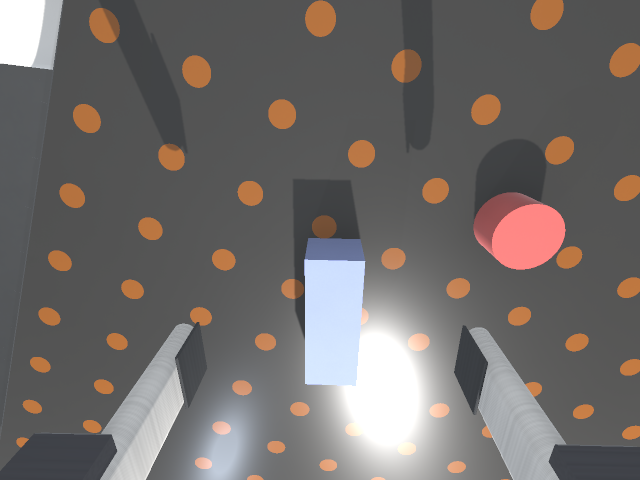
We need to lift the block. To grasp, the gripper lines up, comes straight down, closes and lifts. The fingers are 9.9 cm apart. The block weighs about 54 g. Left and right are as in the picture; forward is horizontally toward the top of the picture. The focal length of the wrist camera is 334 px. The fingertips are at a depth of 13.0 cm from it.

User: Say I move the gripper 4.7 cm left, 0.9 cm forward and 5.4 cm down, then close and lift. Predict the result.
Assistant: A finger hits the block on the way in.

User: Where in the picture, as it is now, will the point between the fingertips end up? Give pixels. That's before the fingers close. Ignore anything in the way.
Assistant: (242, 263)

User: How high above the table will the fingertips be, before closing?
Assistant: 1.0 cm

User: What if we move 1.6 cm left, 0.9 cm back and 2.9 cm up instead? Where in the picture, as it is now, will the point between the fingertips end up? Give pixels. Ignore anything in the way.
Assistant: (278, 431)

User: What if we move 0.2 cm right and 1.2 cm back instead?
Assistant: (332, 372)

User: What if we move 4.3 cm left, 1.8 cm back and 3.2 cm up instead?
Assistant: (196, 458)

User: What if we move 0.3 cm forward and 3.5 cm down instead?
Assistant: (329, 294)

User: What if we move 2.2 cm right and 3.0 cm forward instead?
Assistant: (393, 279)

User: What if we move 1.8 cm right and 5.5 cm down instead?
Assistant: (362, 279)

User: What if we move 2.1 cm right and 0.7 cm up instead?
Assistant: (387, 361)

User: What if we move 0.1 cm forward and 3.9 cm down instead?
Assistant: (329, 293)
